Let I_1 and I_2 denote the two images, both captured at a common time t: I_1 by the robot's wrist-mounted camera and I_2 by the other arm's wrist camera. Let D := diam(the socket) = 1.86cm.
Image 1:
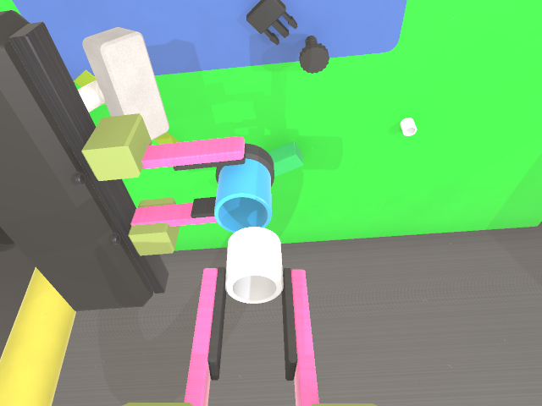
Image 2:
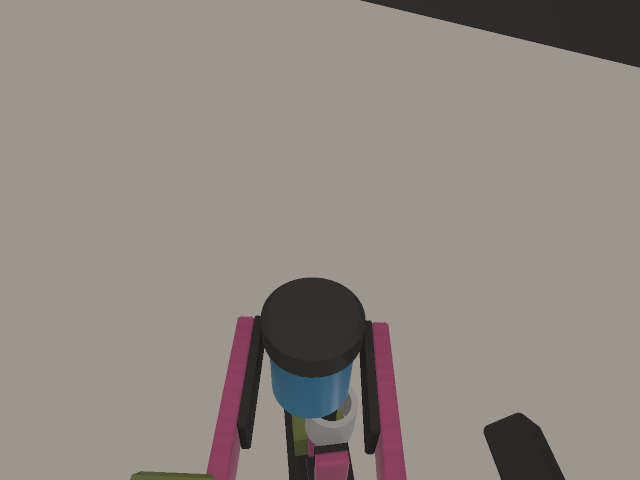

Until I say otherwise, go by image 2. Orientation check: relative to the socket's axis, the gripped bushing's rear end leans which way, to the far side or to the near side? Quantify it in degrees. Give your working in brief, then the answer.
Leading end at [331, 401]
10 mm back along its center line: [330, 416]
If it were straight, that would be at [330, 416]
The difference has a component of 0.5 px to the far side
At about 2.88 px/mm, that's 0.5 / 2.88 = 0.2 mm
Its rear end leans asin(0.2 / 10) = 1° that way, so its leading end points to the near side
Answer: far side, 1°

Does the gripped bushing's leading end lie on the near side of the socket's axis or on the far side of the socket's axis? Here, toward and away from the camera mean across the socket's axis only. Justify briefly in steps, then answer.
Image 2: leading end at [331, 401], socket at [310, 382]
Image 1: leading end at [254, 244], socket at [243, 215]
Let g be the gap along the axis, d the offset away from image 2's camera, and s the offset to the right in image 2
s ≈ 6.7 mm
In image 2 it looks 5.7 mm out along the axis: 0.51 g - 0.86 d + 0.04 s = 5.7
In image 1 it looks 9.1 mm out along the axis: 0.71 g - 0.18 d - 0.68 s = 9.1
Solving: g = 20.8 mm, d = 6.0 mm
Answer: far side

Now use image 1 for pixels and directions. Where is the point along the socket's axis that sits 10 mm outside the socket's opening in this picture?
[241, 235]

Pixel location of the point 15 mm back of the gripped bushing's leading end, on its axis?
[254, 284]

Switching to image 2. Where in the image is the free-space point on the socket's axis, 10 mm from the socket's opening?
[309, 400]

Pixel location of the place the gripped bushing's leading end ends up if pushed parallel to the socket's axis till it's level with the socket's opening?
[335, 365]

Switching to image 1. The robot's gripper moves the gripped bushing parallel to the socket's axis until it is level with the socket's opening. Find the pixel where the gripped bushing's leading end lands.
[255, 200]

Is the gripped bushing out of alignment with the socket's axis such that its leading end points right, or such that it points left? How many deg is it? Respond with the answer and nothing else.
left, 1°
